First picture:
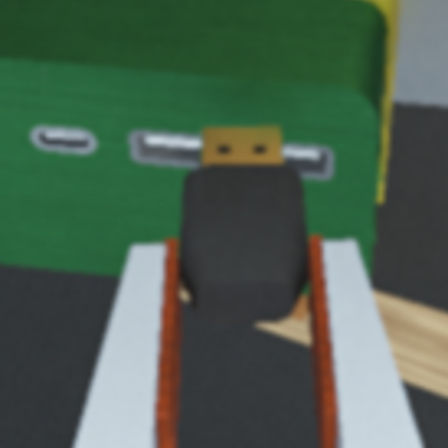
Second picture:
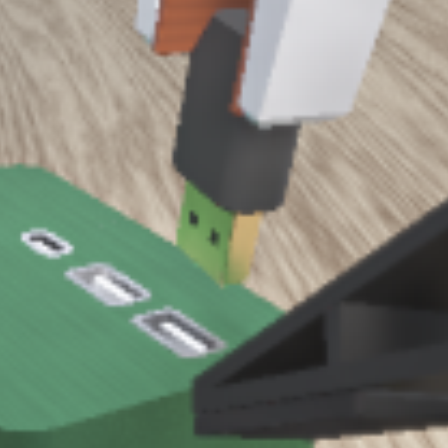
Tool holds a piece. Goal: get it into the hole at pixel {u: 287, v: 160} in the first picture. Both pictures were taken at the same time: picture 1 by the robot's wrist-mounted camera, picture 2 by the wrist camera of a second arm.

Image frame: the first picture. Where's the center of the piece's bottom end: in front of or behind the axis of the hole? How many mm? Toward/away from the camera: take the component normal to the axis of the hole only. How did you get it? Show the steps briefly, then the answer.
The first picture: tip at (242, 137), hole at (287, 160)
The second picture: tip at (210, 263), hole at (178, 332)
Let g be the gap along the axis, d the offset away from the first picture's camera, and s the offset to the right in the first picture
s ≈ -7.7 mm
In the first picture it looks -1.9 mm out along the axis: 0.69 g + 0.72 d + 0.02 s = -1.9
In the second picture it looks 9.5 mm out along the axis: 0.9 g - 0.16 d - 0.4 s = 9.5
Solving: g = 5.7 mm, d = -7.9 mm
Final answer: 7.9 mm in front
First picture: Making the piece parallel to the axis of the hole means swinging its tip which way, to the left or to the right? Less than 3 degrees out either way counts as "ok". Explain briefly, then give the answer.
Tip at (242, 137)
30 mm back along its center line: (244, 278)
If it were straight, that would be at (204, 289)
The difference has a component of 37.0 px to the right
At about 7.63 px/mm, that's 37.0 / 7.63 = 4.8 mm
Its rear end leans asin(4.8 / 30) = 9° that way, so its tip points to the left
Final answer: right
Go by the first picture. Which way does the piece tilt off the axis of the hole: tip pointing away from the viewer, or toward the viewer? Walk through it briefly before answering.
Tip at (242, 137)
30 mm back along its center line: (244, 278)
If it were straight, that would be at (204, 289)
The difference has a component of 15.9 px toward the viewer
At about 5.02 px/mm, that's 15.9 / 5.02 = 3.2 mm
Its rear end leans asin(3.2 / 30) = 6° that way, so its tip points away from the viewer
Final answer: away
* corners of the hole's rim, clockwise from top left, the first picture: (249, 145), (326, 152), (326, 174), (249, 167)
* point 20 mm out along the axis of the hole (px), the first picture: (269, 252)
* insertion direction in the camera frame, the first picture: [0.15, -0.60, 0.78]
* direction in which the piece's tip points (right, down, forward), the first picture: [-0.02, -0.54, 0.84]
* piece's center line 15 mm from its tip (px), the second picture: (230, 164)
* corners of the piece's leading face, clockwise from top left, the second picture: (173, 243), (201, 239), (248, 283), (220, 287)
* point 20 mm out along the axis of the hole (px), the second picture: (178, 189)
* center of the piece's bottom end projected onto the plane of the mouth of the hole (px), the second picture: (210, 301)
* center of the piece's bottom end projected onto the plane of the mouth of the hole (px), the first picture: (248, 113)
